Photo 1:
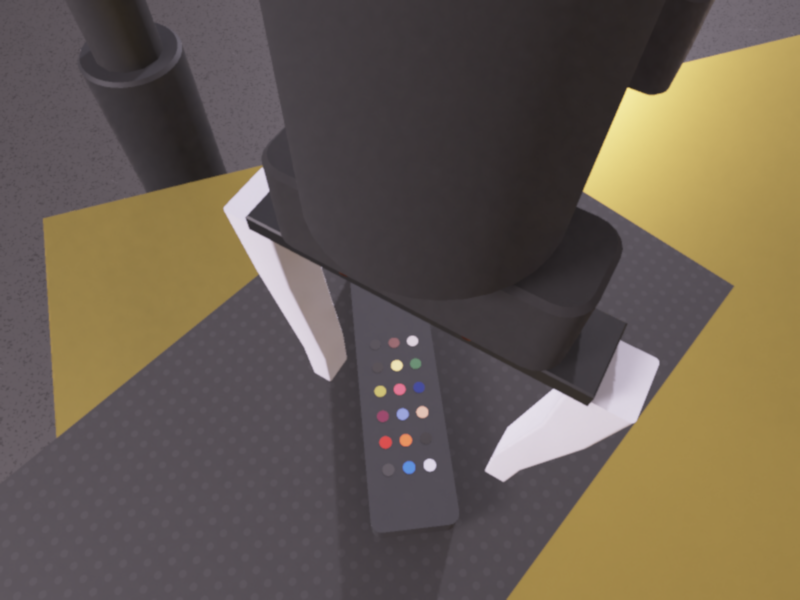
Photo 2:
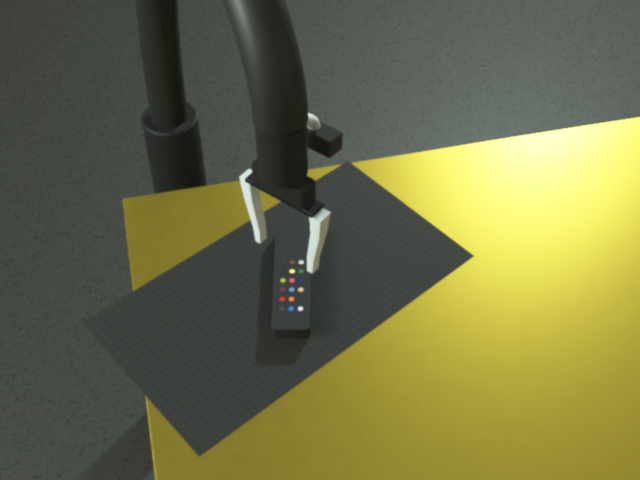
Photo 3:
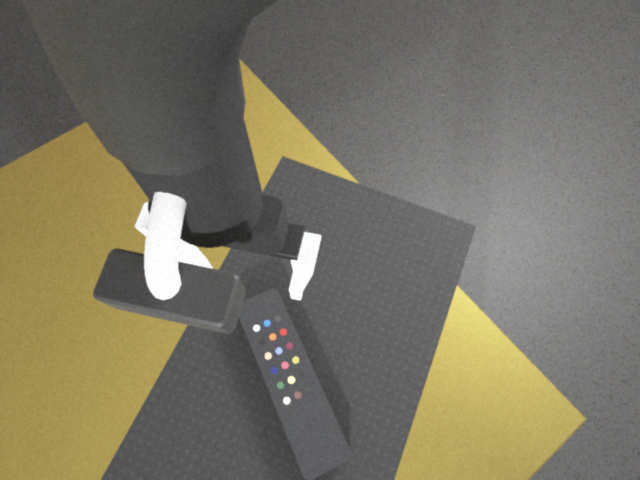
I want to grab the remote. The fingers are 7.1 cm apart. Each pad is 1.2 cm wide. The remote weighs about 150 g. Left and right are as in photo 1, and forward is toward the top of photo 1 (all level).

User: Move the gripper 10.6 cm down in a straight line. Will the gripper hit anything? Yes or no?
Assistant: No
